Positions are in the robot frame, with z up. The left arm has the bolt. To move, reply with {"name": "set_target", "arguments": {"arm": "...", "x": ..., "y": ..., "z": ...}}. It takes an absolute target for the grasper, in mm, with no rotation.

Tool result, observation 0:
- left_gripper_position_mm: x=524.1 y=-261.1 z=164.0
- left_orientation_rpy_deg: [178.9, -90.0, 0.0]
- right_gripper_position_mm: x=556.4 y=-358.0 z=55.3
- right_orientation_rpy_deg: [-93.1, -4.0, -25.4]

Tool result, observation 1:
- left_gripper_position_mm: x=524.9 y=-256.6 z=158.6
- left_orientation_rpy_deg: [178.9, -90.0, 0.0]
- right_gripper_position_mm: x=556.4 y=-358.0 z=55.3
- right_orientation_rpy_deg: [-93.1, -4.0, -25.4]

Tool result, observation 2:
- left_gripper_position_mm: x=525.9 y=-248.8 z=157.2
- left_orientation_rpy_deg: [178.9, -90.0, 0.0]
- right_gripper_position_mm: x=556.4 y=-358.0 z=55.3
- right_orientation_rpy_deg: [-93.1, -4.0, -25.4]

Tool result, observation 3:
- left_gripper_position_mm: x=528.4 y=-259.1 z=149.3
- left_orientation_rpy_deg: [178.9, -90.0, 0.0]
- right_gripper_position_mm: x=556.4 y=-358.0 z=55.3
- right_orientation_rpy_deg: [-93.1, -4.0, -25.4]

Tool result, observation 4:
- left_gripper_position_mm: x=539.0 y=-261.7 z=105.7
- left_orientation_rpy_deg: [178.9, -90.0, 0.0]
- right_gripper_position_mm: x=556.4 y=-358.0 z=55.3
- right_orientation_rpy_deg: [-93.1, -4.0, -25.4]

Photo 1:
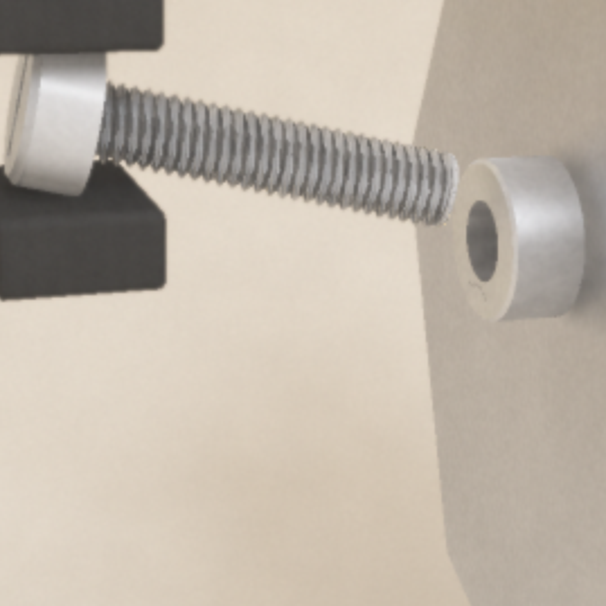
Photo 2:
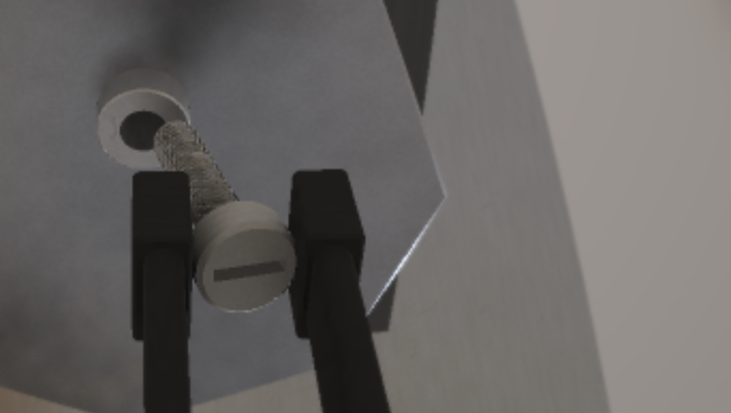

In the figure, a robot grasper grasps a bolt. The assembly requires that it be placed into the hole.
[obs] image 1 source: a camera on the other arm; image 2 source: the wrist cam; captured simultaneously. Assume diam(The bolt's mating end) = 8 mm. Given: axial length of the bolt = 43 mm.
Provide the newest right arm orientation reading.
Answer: [-93.1, -4.0, -25.4]
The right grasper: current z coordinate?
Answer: 55.3
